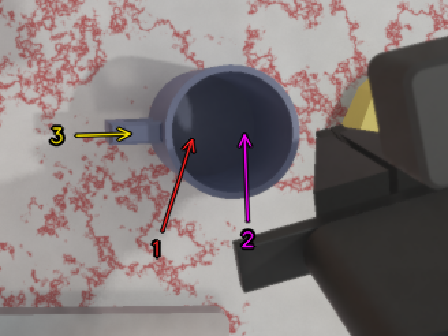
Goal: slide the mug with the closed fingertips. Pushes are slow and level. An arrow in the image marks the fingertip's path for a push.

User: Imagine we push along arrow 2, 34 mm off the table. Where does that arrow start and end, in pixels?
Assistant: From (247, 221) to (244, 135)

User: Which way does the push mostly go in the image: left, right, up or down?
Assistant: up

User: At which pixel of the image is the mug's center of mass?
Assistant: (203, 128)

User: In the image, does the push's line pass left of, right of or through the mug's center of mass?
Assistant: Right of it

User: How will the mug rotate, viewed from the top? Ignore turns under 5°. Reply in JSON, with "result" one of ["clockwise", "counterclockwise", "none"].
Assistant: {"result": "counterclockwise"}
